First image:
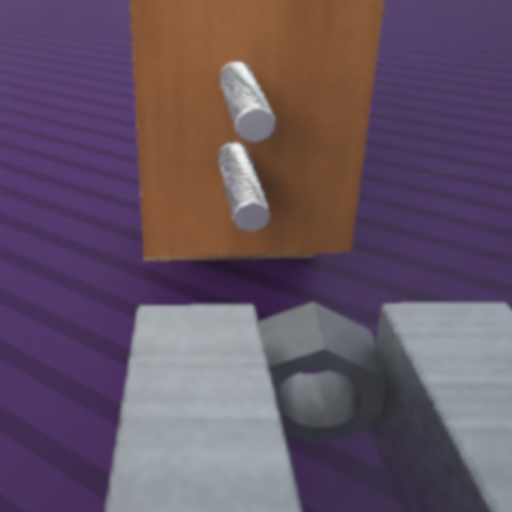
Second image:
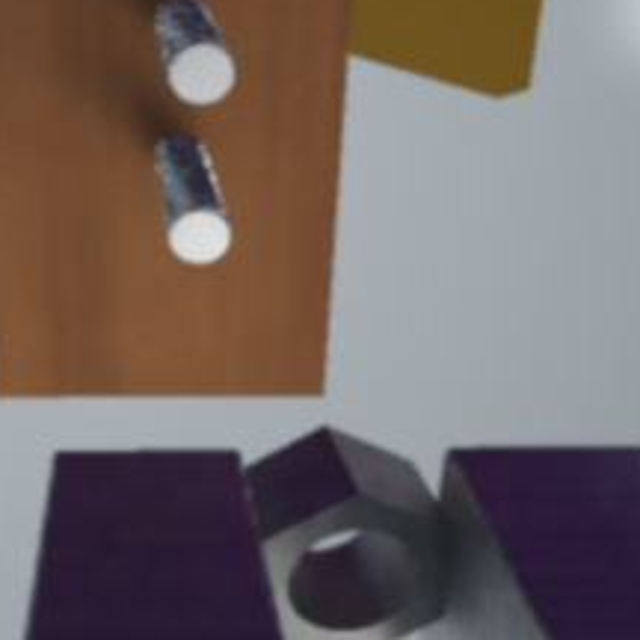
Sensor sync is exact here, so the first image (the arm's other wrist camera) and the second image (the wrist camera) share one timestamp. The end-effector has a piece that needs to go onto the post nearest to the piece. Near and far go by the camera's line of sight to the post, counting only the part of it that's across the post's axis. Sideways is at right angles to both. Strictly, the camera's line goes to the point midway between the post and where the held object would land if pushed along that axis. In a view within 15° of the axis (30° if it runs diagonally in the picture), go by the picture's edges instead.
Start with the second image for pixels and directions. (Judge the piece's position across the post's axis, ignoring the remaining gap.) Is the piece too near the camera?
Yes
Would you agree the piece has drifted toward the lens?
Yes
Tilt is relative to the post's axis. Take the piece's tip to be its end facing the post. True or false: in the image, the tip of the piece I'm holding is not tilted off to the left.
False
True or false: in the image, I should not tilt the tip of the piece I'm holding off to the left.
True
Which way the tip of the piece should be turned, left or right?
It should be turned to the right.
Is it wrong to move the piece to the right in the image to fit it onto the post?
Yes
